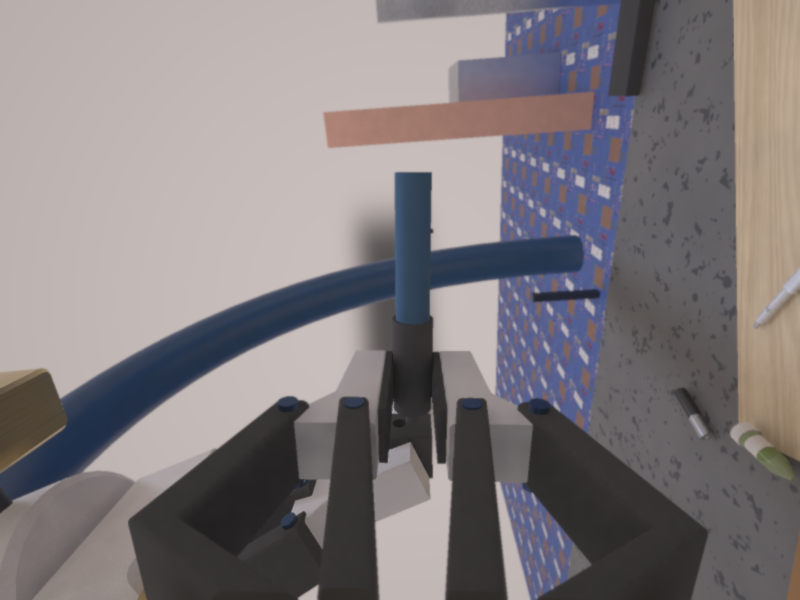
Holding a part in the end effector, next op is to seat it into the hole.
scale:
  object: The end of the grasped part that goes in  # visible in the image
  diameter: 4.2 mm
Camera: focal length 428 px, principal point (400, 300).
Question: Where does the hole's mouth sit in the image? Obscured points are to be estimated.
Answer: (399, 423)
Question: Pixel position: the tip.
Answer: (412, 420)
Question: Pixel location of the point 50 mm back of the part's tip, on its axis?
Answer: (412, 265)
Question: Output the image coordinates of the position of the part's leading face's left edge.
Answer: (405, 420)
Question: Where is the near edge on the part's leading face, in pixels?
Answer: (412, 424)
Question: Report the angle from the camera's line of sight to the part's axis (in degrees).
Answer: 57 degrees
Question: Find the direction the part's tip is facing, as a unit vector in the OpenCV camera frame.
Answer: [0.01, 0.95, 0.30]
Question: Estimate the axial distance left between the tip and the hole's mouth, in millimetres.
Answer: 5.5 mm
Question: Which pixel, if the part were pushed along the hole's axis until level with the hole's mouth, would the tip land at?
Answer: (412, 435)
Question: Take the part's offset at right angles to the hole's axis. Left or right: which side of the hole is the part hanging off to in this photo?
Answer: right
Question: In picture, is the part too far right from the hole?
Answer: Yes
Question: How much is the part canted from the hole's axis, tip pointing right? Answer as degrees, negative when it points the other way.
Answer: -1
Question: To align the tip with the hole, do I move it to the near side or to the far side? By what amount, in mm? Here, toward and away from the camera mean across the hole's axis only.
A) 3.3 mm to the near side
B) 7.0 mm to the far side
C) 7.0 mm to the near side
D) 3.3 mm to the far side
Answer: B
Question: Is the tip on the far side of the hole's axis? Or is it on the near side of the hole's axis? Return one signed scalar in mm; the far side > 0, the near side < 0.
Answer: -7.0
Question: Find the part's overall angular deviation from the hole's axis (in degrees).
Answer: 1 degree
